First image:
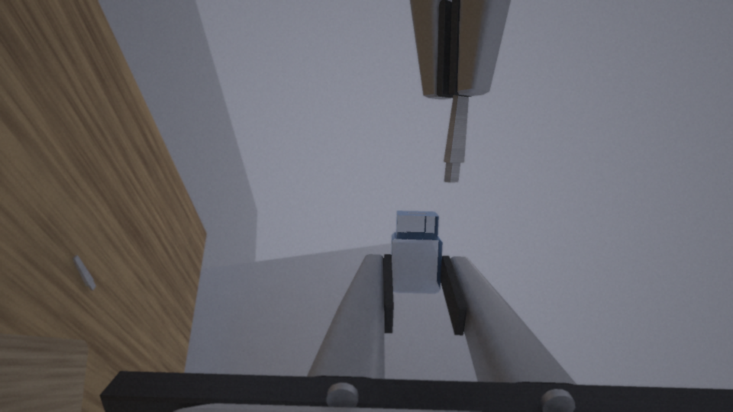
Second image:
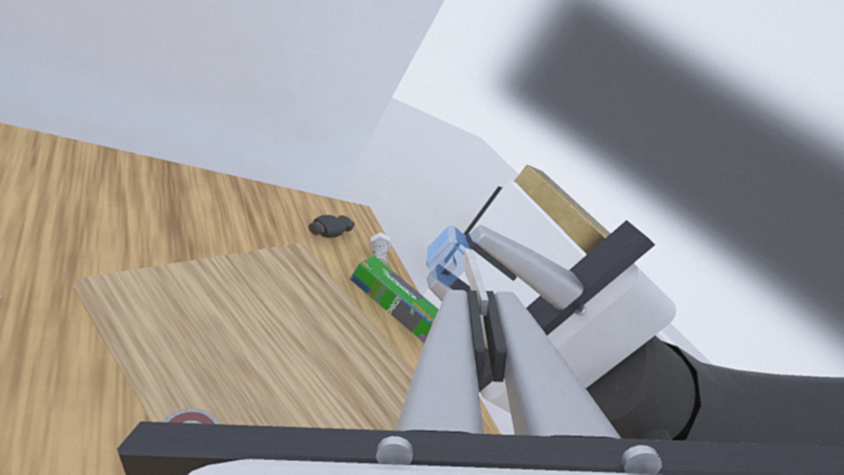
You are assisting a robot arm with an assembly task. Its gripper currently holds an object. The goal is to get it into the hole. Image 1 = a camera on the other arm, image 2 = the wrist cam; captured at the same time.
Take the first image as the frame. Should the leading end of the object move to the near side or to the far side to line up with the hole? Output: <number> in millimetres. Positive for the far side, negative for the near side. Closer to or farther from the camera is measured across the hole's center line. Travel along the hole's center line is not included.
-4
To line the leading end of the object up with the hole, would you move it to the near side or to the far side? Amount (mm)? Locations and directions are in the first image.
4 mm to the near side
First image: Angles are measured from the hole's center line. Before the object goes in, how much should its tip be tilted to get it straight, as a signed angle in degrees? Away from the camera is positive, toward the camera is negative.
-3.5°
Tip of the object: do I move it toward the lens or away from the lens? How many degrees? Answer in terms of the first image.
Toward the lens, 3.5°
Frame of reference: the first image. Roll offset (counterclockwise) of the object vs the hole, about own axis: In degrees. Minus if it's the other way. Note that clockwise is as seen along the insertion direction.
41.0
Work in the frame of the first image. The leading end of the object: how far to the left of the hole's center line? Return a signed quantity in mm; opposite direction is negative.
-10
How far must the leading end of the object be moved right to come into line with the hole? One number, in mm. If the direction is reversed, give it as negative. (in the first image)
-10
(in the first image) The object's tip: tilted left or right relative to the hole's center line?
Left
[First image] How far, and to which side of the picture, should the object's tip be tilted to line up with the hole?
2.9° to the right
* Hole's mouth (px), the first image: (417, 213)
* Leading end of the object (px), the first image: (451, 182)
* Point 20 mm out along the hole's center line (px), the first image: (419, 148)
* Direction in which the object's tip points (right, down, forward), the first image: [-0.06, 0.97, 0.21]
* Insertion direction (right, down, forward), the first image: [-0.02, 0.99, 0.15]
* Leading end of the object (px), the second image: (467, 255)
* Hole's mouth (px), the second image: (449, 269)
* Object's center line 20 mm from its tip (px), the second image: (476, 283)
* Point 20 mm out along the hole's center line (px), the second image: (450, 296)
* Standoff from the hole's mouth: 10 mm
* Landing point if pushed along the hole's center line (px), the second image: (465, 244)
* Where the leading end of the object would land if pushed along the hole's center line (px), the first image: (450, 212)
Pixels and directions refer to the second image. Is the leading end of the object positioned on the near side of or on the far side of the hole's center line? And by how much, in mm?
9 mm to the near side
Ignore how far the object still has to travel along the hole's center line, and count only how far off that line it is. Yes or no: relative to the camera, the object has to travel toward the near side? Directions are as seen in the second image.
No
